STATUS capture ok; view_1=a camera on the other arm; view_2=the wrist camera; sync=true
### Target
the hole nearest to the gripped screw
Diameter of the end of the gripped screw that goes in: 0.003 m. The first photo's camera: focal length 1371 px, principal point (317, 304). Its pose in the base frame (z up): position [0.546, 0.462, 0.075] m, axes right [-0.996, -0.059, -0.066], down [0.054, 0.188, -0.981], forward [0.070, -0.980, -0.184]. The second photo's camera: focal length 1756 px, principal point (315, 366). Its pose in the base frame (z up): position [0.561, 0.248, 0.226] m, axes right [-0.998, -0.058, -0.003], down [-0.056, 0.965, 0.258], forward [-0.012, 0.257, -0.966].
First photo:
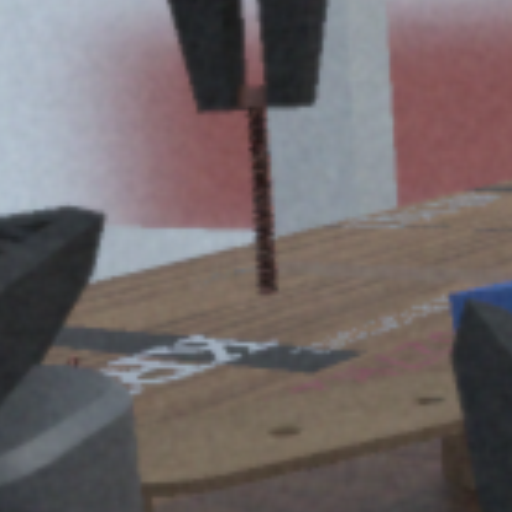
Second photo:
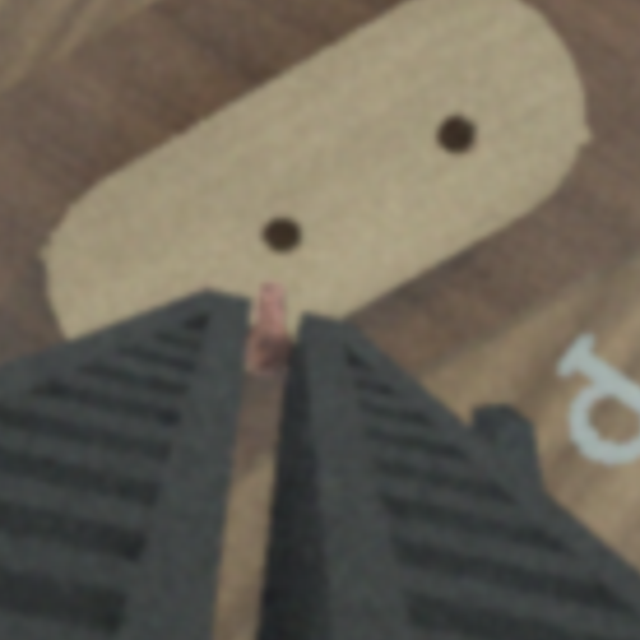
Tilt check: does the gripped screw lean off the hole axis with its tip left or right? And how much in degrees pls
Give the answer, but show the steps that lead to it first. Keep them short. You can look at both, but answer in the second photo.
Tip at (271, 293)
20 mm back along its center line: (268, 335)
If it were straight, that would be at (266, 339)
The difference has a component of 2.2 px right
At about 10.55 px/mm, that's 2.2 / 10.55 = 0.2 mm
Its tail end leans asin(0.2 / 20) = 1° that way, so its tip points left
Answer: 1 deg left
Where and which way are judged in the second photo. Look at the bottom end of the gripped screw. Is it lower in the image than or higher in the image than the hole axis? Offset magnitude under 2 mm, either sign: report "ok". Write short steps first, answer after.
Tip at (271, 293), hole at (281, 236)
Gap along the axis ≈ 19.4 mm
Pushed straight in, it lands at (276, 257)
Its miss has a component of 21.0 px toward the bottom of the picture
Scale that way ≈ 8.46 px/mm
Offset = 21.0 / 8.46 = 2.5 mm
Answer: lower
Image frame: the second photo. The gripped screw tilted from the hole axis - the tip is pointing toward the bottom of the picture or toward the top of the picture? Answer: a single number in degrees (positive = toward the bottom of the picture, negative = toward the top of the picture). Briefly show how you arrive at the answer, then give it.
Tip at (271, 293)
20 mm back along its center line: (268, 335)
If it were straight, that would be at (266, 339)
The difference has a component of 4.4 px toward the top of the picture
At about 10.24 px/mm, that's 4.4 / 10.24 = 0.4 mm
Its tail end leans asin(0.4 / 20) = 1° that way, so its tip points toward the bottom of the picture
Answer: 1
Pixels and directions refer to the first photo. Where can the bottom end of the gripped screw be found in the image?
(268, 293)
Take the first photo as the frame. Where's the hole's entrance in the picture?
(284, 430)
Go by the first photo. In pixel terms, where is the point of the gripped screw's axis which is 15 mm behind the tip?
(260, 178)
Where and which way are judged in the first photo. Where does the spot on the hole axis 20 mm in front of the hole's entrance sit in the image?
(273, 285)
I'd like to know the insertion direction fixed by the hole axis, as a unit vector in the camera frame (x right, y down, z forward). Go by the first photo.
[0.07, 0.98, 0.18]
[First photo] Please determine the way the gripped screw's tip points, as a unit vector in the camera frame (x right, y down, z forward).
[0.06, 0.99, 0.16]
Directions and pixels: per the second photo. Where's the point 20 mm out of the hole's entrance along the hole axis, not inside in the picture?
(277, 272)
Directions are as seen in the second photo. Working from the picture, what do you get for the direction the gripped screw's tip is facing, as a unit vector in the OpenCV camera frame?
[-0.01, -0.24, 0.97]
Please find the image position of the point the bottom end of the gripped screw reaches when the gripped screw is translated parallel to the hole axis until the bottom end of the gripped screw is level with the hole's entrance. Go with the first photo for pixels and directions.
(278, 436)
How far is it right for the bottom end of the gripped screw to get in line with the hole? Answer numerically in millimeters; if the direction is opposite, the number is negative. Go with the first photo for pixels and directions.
0.8
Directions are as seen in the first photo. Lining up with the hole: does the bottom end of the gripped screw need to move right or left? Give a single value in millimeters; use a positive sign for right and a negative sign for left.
0.8
